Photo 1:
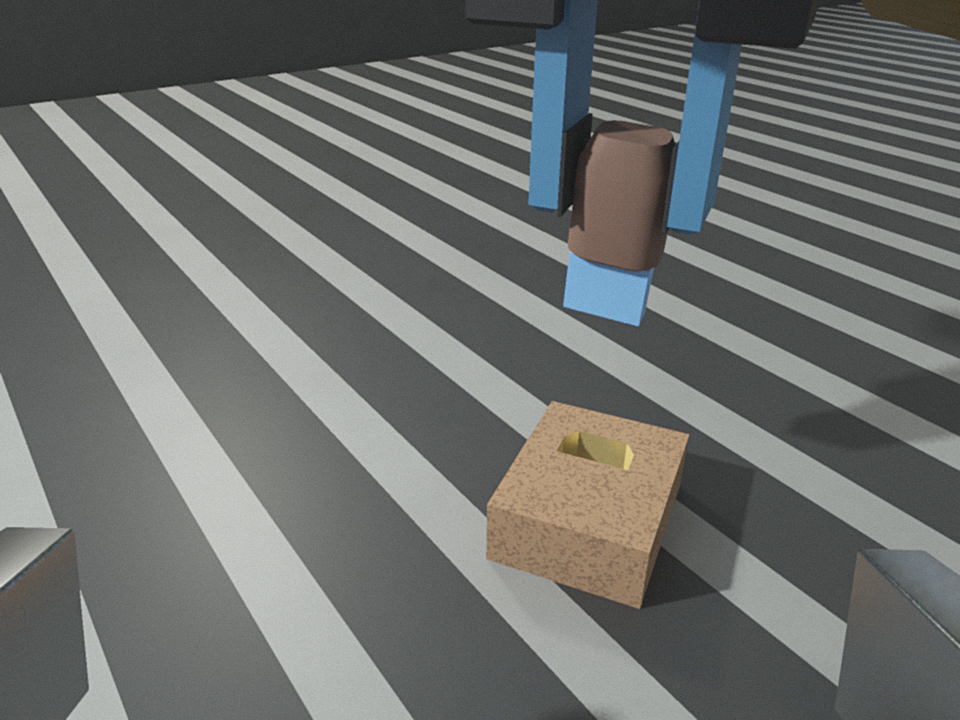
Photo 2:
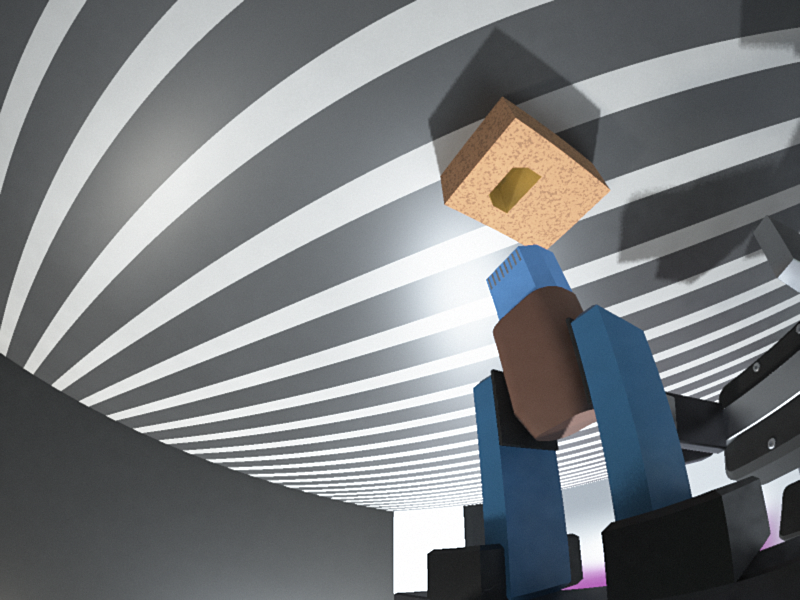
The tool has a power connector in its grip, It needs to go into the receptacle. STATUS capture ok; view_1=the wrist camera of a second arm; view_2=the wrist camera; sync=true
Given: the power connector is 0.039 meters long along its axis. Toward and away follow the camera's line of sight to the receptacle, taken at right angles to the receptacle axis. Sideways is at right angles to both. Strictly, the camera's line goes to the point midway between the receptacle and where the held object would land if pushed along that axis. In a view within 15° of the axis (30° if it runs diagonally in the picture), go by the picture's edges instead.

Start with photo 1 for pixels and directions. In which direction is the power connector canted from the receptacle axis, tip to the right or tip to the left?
Left
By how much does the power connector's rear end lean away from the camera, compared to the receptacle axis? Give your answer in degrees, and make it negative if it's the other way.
-5
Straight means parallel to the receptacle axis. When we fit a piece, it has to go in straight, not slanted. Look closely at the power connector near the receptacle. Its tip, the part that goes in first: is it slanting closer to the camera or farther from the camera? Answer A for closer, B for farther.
B
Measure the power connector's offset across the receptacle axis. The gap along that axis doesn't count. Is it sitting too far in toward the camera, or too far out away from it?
Too far out away from it
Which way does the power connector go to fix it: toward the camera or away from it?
Toward the camera, 7 mm.
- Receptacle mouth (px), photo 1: [597, 448]
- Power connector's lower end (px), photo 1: [606, 306]
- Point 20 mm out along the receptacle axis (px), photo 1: [605, 376]
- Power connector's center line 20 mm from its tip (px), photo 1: [619, 223]
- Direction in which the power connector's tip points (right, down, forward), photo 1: [-0.04, 0.80, 0.60]
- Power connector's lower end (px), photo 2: [515, 268]
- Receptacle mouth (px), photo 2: [512, 188]
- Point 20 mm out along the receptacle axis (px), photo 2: [528, 232]
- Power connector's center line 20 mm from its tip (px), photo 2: [543, 340]
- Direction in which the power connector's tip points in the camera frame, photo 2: [-0.10, -0.77, 0.63]
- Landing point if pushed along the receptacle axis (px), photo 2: [491, 185]
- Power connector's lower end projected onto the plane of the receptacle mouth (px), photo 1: [593, 431]
